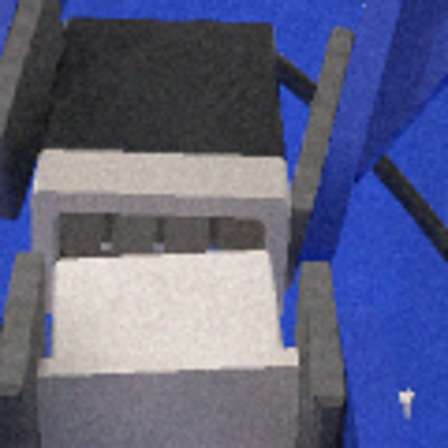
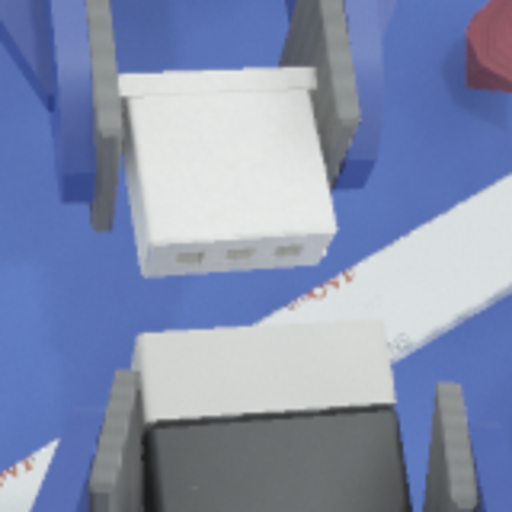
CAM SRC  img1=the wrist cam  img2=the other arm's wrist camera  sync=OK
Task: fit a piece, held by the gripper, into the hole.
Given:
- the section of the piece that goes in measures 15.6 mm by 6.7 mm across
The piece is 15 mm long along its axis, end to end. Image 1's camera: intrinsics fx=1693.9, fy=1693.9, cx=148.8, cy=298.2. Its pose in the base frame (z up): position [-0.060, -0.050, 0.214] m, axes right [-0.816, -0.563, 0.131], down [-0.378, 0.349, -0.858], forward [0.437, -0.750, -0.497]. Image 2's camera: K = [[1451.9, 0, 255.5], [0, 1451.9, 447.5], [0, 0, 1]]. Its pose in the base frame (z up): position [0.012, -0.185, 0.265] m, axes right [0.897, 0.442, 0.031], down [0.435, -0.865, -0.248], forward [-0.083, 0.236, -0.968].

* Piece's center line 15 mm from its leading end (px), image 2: [210, 95]
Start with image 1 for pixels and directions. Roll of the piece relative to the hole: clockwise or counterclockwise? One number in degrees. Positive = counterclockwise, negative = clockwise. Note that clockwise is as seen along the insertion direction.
3.6
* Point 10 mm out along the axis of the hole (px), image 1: [155, 325]
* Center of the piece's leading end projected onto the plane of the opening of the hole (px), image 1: [165, 240]
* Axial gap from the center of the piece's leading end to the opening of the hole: 7.7 mm
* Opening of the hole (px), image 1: [159, 257]
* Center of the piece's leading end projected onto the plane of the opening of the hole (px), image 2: [250, 343]
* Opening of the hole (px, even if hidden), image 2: [253, 349]
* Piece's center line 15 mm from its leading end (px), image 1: [169, 414]
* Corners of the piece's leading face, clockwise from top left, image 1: [54, 257], [270, 247], [270, 325], [60, 334]
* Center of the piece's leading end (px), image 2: [239, 255]
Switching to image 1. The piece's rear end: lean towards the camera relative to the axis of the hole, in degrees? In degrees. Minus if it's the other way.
-1.6
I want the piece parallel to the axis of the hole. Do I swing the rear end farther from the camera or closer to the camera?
Closer
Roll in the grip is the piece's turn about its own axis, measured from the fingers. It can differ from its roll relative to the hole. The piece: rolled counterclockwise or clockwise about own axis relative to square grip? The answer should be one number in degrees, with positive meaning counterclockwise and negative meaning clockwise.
3.6
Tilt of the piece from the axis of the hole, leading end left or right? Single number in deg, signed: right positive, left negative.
-2.5
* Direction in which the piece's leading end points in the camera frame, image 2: [0.17, 0.94, -0.28]
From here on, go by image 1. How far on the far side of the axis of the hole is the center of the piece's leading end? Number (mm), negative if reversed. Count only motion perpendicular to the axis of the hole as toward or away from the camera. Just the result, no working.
-1.5
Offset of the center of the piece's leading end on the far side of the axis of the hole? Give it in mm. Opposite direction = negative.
-1.5
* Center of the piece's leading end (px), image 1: [163, 291]
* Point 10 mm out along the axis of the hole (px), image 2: [239, 237]
